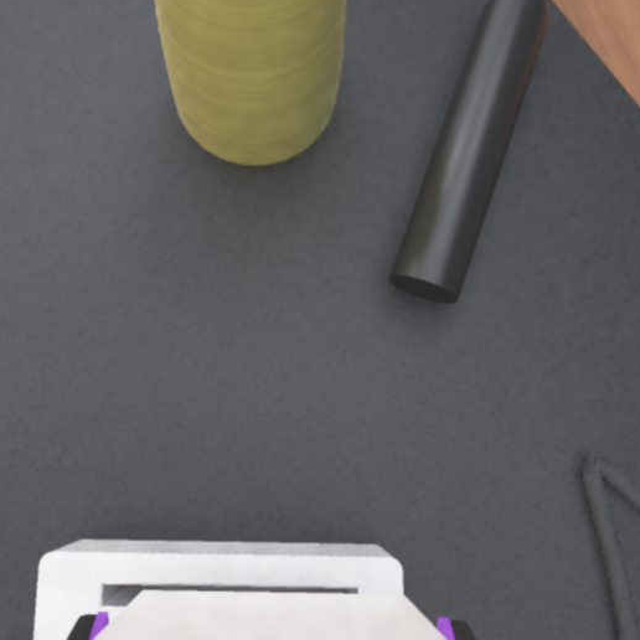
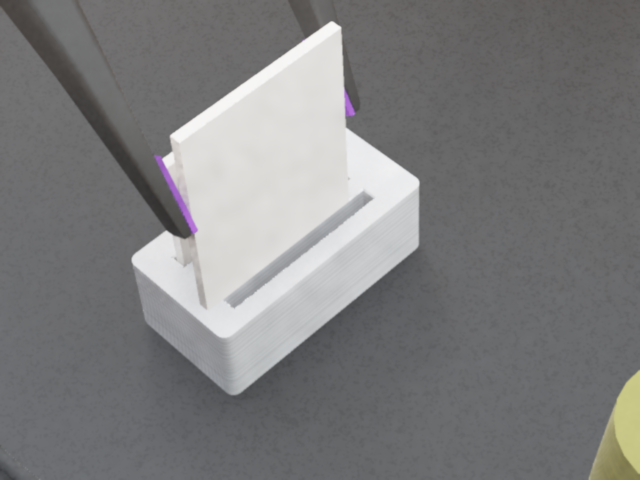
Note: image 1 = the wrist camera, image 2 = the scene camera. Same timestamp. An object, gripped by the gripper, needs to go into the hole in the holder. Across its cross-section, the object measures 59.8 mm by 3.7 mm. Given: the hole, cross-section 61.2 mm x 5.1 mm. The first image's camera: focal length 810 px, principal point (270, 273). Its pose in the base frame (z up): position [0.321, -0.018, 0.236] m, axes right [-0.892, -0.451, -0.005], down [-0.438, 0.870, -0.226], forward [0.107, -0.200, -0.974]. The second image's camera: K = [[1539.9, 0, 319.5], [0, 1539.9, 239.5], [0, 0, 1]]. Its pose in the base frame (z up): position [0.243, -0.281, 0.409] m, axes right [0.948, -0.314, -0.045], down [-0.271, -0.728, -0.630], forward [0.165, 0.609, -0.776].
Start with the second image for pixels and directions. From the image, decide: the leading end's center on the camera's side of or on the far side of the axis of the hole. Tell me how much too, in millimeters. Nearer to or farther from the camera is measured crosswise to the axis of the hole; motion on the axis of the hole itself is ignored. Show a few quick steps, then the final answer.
Leading end at (276, 252), hole at (300, 246)
Gap along the axis ≈ 7.2 mm
Pushed straight in, it lands at (277, 266)
Its miss has a component of 17.3 px towards the camera
Scale that way ≈ 2.49 px/mm
Offset = 17.3 / 2.49 = 6.9 mm
Answer: 6.9 mm to the camera's side
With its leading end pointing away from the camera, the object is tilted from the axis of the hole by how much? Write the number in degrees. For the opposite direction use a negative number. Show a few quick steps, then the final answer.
If it were straight, the object would be seen about 39° from end-on
It's seen about 39° from end-on
Its rear end leans 39 - 39 = 0°
Answer: 0
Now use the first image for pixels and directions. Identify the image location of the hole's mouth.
(229, 597)
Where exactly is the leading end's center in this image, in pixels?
(273, 600)
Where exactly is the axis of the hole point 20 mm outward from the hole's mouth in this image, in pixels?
(224, 613)
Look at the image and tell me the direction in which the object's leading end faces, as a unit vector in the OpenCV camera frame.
[0.01, 0.23, 0.97]
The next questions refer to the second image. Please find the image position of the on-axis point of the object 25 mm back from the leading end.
(270, 199)
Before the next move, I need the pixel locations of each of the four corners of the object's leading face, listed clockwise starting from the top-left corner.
(199, 304), (340, 195), (349, 201), (208, 311)
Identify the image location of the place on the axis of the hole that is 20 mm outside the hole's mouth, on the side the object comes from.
(296, 205)
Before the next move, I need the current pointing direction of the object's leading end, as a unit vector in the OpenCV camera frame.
[0.05, 0.63, 0.78]
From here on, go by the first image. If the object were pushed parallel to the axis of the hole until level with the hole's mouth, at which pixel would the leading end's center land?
(273, 595)
